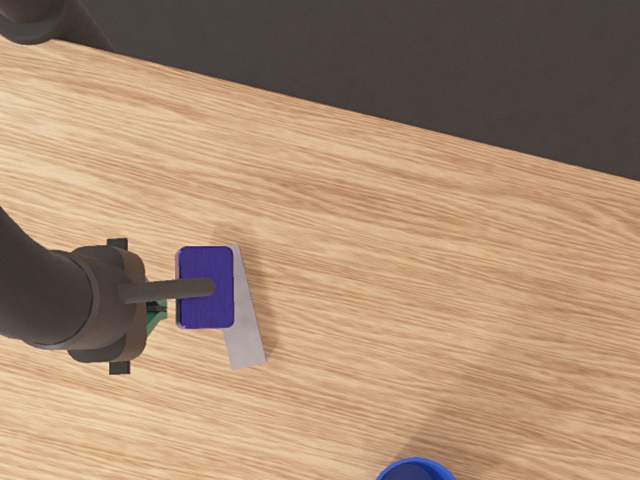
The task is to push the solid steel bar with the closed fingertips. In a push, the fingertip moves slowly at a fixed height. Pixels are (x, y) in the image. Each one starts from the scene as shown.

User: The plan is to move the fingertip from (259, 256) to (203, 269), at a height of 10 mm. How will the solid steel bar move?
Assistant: It slides, and turns counterclockwise by about 40° (seen from above).

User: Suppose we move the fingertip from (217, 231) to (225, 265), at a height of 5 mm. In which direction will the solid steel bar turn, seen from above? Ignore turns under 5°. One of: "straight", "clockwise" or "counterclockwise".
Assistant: straight

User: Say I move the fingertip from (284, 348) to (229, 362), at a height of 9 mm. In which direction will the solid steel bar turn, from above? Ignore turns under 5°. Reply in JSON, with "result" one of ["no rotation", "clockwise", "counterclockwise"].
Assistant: {"result": "clockwise"}
